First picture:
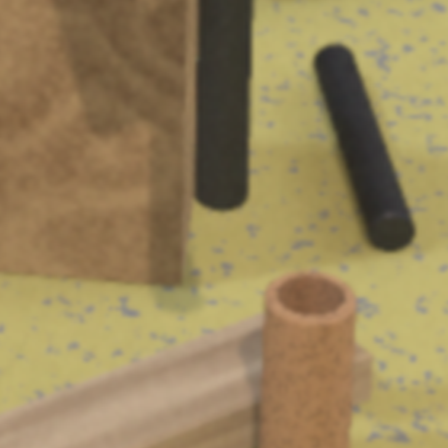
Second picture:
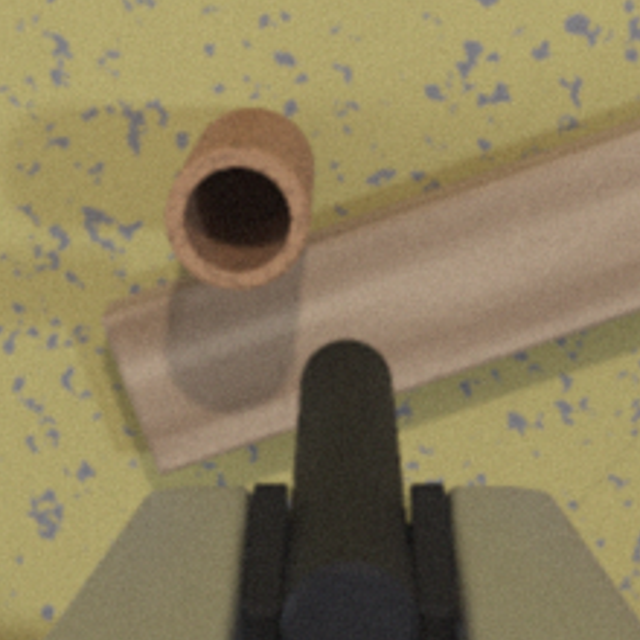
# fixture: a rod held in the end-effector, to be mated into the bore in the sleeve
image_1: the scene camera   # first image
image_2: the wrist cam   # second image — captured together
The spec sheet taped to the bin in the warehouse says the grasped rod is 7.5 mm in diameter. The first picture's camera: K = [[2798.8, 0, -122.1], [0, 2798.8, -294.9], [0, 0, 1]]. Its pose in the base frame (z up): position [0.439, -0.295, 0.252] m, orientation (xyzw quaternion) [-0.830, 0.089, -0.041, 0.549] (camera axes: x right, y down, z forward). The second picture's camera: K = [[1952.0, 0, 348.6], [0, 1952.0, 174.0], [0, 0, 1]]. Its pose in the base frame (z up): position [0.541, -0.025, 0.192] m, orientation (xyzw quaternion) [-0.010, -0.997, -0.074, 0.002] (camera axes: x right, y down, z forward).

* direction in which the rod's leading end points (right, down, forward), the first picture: [0.03, 0.92, 0.39]
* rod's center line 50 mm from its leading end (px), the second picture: (349, 611)
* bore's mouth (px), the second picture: (237, 219)
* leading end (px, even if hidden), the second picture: (346, 382)

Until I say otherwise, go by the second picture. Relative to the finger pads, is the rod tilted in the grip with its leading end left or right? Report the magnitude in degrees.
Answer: 0°
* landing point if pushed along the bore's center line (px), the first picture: (219, 254)

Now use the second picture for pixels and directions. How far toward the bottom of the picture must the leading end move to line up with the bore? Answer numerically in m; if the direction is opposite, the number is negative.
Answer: -0.012

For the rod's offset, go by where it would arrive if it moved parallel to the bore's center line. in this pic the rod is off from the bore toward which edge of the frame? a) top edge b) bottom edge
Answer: b
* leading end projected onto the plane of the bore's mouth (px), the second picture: (346, 355)
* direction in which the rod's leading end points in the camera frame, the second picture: [-0.01, -0.15, 0.99]
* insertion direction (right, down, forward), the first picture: [0.03, 0.92, 0.39]
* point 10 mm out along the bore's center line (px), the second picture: (230, 241)
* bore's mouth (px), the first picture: (310, 295)
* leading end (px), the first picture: (221, 198)
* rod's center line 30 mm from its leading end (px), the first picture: (225, 5)

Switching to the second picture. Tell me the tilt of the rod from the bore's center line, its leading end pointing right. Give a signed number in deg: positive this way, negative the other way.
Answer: 0

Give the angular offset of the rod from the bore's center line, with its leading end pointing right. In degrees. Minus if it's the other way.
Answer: 0
